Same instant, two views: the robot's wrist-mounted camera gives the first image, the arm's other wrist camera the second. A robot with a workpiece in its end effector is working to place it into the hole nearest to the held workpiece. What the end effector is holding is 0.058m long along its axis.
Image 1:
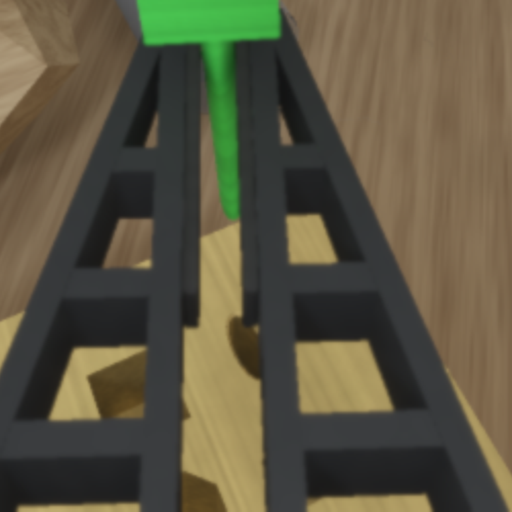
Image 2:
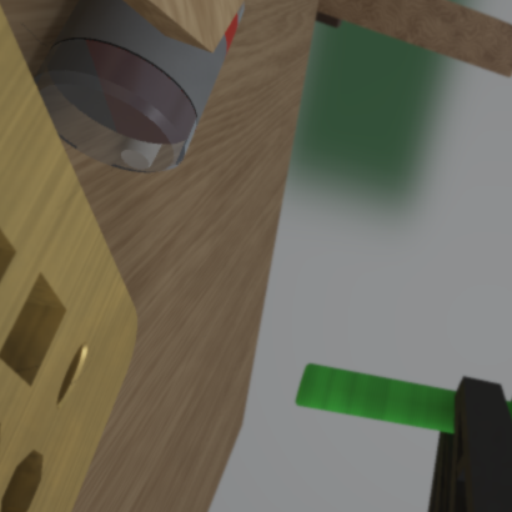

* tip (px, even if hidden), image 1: (232, 188)
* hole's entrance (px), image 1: (248, 345)
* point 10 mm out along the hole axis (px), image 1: (249, 315)
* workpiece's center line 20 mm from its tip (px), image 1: (223, 103)
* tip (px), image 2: (300, 383)
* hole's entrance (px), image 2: (72, 374)
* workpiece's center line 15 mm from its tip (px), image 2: (383, 398)
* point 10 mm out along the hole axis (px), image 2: (139, 387)
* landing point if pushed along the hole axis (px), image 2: (88, 340)
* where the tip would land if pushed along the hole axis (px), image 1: (232, 309)
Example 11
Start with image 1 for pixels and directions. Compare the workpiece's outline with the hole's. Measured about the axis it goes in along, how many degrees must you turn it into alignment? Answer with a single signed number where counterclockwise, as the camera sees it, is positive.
+23 degrees
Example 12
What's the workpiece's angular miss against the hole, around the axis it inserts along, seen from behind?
23 degrees clockwise
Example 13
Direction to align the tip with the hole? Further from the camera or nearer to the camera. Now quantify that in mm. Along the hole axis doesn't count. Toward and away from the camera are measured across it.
5.7 mm nearer
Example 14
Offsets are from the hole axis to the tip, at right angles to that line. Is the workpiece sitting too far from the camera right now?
Yes
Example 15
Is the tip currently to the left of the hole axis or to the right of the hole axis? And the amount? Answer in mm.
2.6 mm left
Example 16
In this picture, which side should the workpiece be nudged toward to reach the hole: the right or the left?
It should be nudged toward the right.
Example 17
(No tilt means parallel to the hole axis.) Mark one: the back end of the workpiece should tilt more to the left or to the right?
right
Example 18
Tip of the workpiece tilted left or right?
Right
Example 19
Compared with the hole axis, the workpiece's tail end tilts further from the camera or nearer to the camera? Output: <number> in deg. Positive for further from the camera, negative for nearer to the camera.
-2
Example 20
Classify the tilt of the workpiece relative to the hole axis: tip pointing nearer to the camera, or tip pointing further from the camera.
further
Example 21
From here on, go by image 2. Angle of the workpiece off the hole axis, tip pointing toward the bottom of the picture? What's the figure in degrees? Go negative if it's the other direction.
1
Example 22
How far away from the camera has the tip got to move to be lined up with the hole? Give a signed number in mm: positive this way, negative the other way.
-1.9
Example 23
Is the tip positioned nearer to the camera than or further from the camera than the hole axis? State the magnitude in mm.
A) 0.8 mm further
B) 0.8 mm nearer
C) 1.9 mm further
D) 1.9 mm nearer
C
